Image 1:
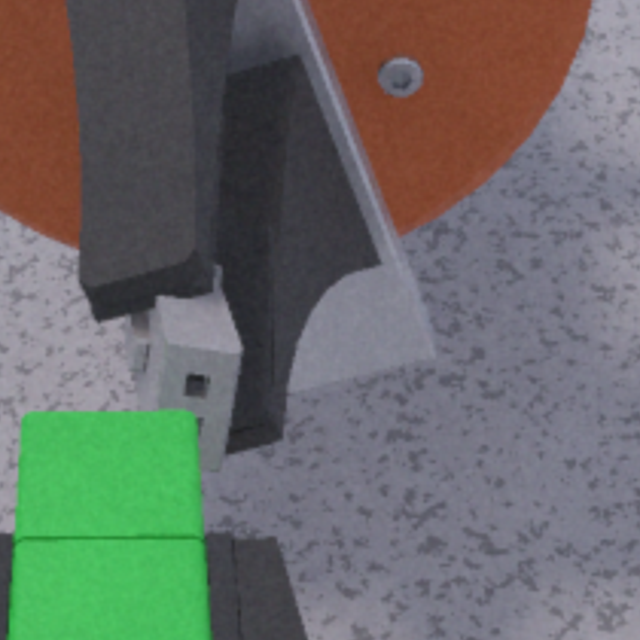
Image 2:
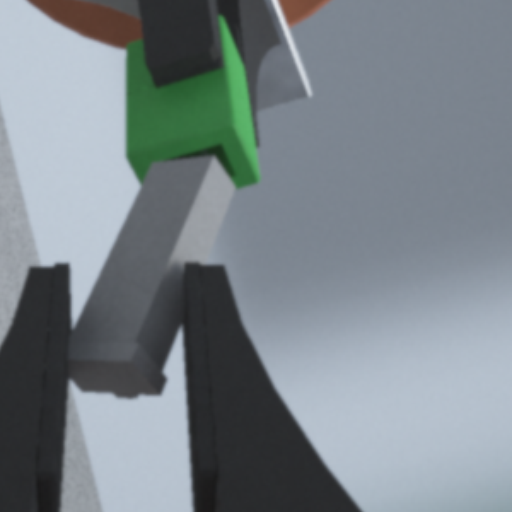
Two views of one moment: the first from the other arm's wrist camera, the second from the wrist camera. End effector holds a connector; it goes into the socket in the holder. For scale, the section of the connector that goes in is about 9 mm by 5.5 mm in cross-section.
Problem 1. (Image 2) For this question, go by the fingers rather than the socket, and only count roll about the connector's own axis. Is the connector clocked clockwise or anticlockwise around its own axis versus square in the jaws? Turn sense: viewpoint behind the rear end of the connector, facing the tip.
Anticlockwise
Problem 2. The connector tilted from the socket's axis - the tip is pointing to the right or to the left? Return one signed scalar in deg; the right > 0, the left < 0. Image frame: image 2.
22.5
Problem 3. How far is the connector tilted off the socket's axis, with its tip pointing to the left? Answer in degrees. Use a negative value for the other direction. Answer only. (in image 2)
-22.5
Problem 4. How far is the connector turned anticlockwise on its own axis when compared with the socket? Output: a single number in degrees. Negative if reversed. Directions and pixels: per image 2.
9.5
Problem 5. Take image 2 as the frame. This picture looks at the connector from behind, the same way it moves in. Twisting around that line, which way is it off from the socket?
Counterclockwise.
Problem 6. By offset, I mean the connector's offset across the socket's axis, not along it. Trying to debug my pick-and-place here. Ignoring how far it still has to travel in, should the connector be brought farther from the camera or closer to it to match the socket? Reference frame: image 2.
Farther
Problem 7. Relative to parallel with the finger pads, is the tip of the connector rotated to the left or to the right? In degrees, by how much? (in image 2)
Right, 21.7°
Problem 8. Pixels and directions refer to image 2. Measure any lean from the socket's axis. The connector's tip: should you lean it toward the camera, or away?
away
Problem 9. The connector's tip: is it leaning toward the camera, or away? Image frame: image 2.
toward
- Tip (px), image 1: (193, 406)
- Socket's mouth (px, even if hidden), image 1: (109, 494)
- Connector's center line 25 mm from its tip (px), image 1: (176, 326)
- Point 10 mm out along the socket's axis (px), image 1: (109, 399)
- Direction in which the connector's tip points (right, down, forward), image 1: [0.03, 0.13, -0.99]
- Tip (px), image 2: (194, 172)
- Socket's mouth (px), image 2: (193, 170)
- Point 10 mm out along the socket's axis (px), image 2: (198, 227)
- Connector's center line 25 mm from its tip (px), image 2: (114, 355)
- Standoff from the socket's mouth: 7.0 mm
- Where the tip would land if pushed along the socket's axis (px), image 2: (191, 134)
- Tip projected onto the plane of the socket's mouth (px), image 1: (197, 473)
